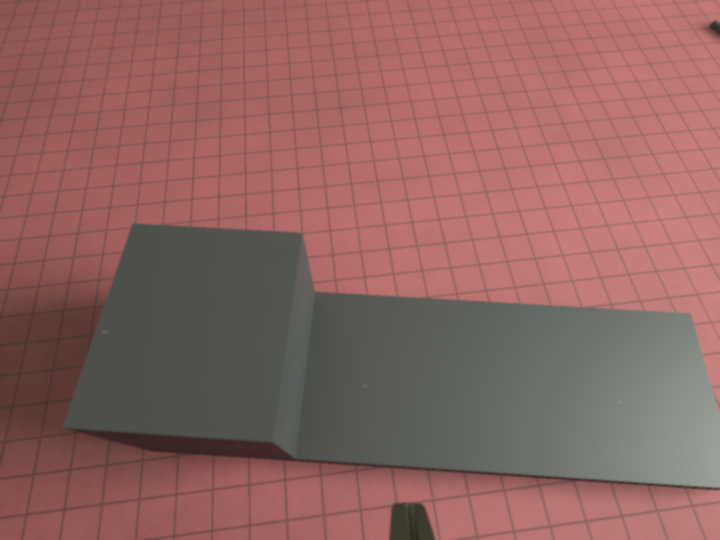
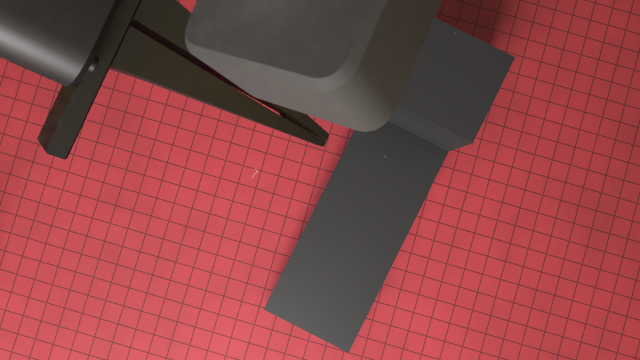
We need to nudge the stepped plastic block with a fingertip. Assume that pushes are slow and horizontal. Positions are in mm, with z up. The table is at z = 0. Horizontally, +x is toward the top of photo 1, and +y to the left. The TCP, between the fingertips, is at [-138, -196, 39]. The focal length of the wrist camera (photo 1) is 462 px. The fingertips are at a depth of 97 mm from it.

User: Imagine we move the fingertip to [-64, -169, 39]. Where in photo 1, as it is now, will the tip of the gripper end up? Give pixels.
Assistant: [301, 215]

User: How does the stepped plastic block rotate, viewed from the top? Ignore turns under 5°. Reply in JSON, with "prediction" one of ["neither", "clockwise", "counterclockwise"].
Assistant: {"prediction": "neither"}

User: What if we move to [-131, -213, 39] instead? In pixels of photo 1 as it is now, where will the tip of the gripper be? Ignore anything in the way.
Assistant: [485, 469]
